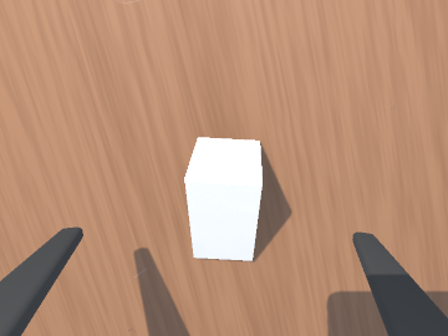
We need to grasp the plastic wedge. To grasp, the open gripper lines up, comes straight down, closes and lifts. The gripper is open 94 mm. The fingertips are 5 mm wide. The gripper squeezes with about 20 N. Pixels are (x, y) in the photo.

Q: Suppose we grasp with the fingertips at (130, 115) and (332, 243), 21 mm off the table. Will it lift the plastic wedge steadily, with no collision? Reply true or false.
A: true
